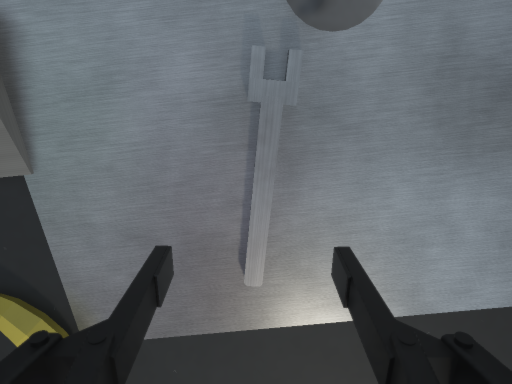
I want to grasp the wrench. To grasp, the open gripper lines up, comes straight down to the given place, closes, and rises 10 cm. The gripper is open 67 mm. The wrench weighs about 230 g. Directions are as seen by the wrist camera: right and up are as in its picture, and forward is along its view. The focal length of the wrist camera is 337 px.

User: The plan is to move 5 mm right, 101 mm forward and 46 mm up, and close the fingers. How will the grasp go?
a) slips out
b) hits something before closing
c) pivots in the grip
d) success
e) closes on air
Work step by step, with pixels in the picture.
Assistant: Open fingertips: (215, 168) and (307, 169)
Their height above the table: 12 mm
Way in: clear.
Between the pads: nothing. They close 3 mm short of it.
Answer: e
